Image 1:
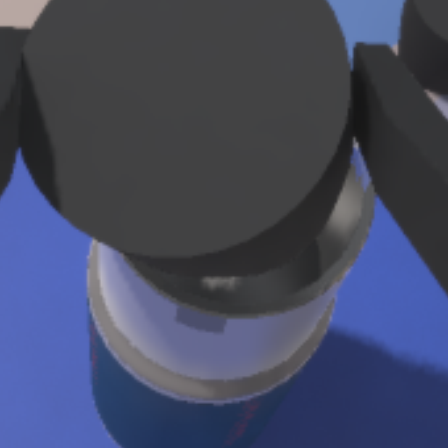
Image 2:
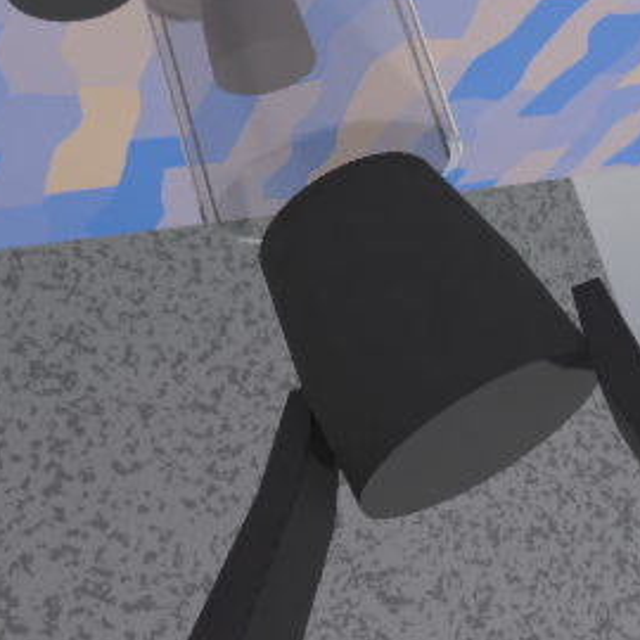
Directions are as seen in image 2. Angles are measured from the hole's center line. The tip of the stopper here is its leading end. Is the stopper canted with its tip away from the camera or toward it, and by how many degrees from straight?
Tip away from the camera, 10.4°

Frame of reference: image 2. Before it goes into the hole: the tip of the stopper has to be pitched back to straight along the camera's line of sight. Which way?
Toward the lens

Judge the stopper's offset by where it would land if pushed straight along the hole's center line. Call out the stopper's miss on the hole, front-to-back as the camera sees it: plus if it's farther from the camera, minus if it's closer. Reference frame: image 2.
-1 mm

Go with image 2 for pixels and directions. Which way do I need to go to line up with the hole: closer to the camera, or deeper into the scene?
Deeper into the scene.

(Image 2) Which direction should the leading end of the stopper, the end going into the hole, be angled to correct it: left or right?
right
